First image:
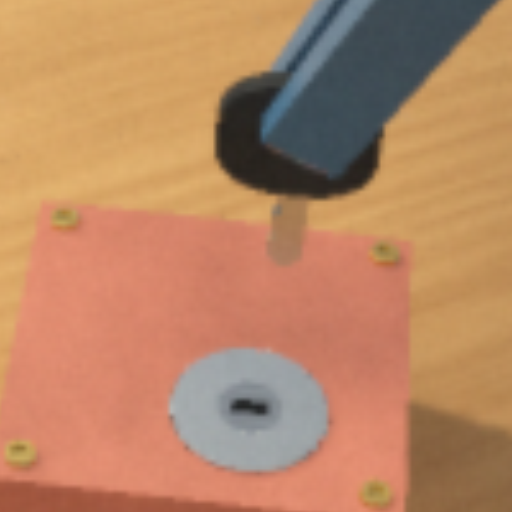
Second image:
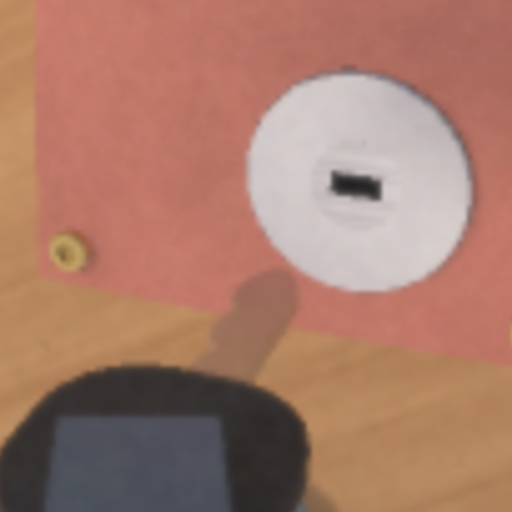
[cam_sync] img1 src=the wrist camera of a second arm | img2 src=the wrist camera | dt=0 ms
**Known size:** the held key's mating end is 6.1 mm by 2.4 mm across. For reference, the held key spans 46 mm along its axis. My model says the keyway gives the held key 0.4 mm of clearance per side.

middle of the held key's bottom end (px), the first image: (282, 261)
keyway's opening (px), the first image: (249, 406)
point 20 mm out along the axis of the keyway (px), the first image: (259, 333)
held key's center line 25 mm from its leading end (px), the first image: (294, 169)
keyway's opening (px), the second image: (356, 186)
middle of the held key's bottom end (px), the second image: (281, 278)
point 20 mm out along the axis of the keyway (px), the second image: (305, 246)
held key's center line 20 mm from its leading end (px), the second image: (208, 387)
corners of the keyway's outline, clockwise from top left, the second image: (330, 170), (382, 178), (381, 201), (329, 193)
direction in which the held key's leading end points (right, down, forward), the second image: [0.44, -0.34, 0.83]
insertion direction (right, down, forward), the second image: [0.44, -0.20, 0.87]
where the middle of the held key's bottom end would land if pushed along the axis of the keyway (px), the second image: (376, 164)
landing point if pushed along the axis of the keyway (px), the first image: (264, 395)
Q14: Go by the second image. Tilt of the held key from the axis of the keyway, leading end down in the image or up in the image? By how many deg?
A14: up, 8°
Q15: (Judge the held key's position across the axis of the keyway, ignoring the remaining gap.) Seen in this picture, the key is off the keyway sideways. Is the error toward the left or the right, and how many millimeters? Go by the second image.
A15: Toward the right, 2 mm
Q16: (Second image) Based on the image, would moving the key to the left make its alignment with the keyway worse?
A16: No
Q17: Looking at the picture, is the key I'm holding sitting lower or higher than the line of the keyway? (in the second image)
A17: higher
